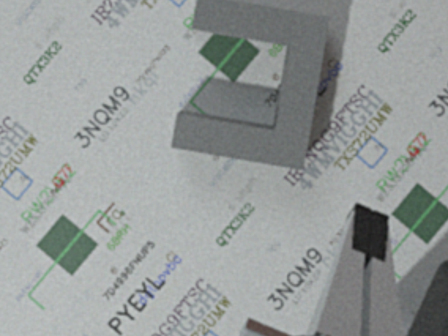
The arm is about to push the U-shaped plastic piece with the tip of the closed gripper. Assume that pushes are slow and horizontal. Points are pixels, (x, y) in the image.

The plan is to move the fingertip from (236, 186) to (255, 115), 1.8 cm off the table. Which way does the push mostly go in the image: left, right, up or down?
up

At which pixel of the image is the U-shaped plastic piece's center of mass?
(261, 83)

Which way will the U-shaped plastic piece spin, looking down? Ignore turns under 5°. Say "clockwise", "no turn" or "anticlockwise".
no turn
